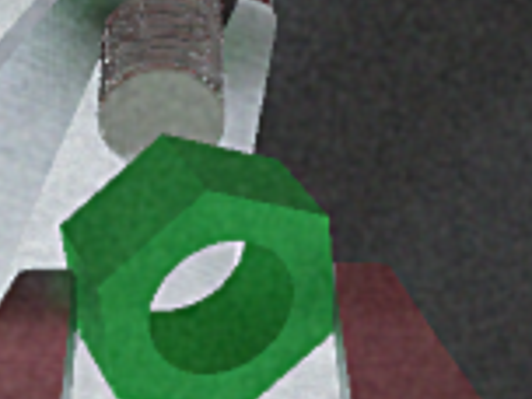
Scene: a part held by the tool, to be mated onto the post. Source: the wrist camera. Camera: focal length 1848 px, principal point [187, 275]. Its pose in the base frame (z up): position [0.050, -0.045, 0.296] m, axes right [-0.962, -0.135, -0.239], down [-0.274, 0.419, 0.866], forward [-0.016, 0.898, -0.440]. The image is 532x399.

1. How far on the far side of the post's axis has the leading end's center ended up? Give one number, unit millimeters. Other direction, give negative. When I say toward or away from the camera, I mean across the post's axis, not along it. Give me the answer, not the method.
1.3

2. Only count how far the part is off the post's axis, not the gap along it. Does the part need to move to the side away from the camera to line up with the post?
No

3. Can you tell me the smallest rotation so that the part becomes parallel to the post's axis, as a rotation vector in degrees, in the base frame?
[-11, 17, 6]

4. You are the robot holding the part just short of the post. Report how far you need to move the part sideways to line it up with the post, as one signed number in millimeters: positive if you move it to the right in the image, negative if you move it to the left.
-1.4 mm

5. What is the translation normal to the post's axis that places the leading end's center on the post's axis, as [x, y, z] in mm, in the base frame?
[1.6, -1.0, -0.2]

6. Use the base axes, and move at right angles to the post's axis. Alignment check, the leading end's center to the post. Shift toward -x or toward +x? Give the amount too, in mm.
1.6 mm +x

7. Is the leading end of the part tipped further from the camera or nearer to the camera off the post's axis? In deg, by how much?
8° further

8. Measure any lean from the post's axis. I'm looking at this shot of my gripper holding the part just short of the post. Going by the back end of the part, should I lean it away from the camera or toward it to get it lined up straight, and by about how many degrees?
Away from the camera, 8°
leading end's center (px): [177, 246]
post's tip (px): [161, 122]
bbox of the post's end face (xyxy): [97, 68, 225, 173]
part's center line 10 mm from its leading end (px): [221, 307]
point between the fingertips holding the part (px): [203, 286]
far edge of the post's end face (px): [161, 173]
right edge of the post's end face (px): [225, 122]
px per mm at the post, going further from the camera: 9.2
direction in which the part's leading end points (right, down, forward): [-0.35, -0.50, 0.79]
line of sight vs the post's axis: 35°
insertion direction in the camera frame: [-0.01, -0.64, 0.77]
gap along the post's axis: 16.2 mm
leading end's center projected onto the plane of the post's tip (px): [176, 133]
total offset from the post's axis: 1.9 mm
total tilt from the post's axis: 22°
